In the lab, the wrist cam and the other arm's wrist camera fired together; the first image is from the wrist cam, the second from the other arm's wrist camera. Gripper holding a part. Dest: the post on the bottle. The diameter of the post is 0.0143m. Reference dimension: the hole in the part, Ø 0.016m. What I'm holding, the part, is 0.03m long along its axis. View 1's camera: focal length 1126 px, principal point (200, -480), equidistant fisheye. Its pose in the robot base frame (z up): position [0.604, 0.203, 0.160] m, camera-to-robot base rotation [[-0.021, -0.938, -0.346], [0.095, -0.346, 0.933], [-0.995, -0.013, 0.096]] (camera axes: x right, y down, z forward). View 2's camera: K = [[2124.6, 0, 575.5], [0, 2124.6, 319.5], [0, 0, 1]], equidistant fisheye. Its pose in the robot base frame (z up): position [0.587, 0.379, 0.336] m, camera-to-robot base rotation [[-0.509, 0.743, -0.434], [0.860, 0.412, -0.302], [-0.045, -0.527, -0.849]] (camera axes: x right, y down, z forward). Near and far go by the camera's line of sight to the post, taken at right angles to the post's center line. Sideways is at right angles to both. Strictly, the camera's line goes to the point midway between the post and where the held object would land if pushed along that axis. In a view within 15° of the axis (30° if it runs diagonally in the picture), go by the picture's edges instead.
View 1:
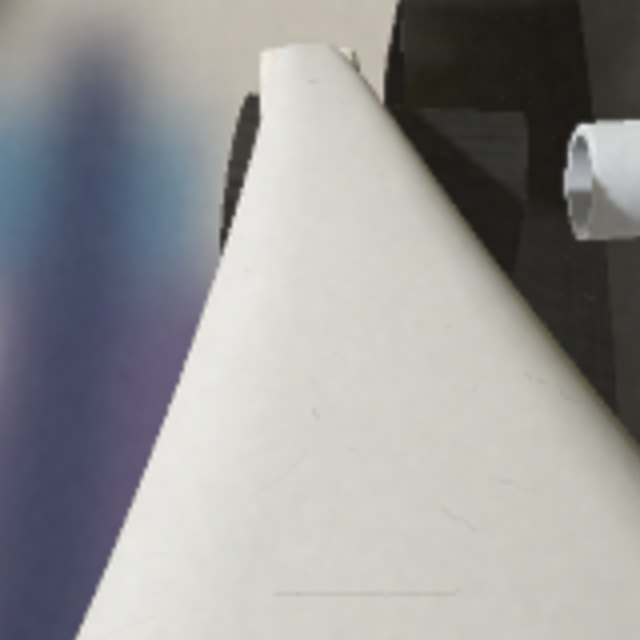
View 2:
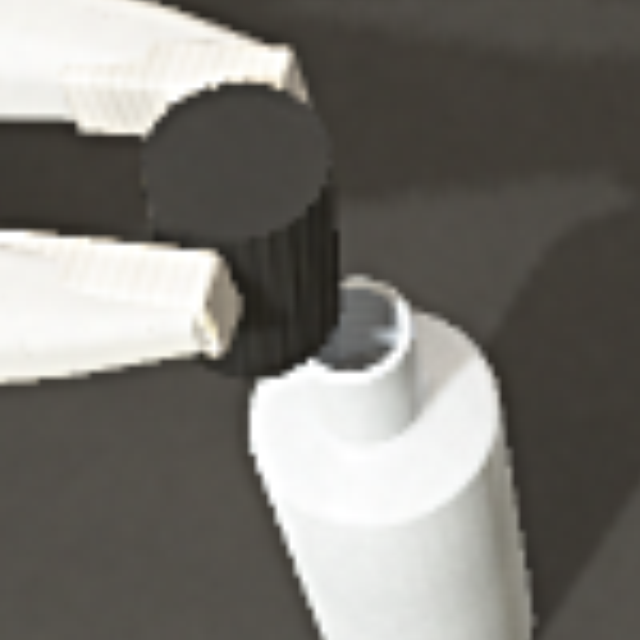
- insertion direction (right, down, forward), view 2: [0.05, 0.53, 0.85]
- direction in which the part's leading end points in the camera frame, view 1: [0.98, 0.03, -0.21]
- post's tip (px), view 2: (352, 329)
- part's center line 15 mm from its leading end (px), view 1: (374, 192)
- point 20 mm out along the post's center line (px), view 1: (409, 188)
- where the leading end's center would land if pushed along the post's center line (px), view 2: (269, 348)
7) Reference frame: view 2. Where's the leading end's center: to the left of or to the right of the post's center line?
left
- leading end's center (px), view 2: (255, 304)
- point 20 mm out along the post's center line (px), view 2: (327, 233)
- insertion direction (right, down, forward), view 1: [1.00, 0.01, -0.10]
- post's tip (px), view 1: (580, 182)
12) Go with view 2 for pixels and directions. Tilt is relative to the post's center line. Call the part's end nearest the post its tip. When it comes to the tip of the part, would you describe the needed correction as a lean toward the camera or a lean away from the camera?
Toward
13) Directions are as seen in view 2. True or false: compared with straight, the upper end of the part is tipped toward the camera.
True
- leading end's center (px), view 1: (514, 200)
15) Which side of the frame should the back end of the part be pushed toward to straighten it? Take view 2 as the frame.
Left
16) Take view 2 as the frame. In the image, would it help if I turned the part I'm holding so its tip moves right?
Yes
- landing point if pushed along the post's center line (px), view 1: (602, 195)
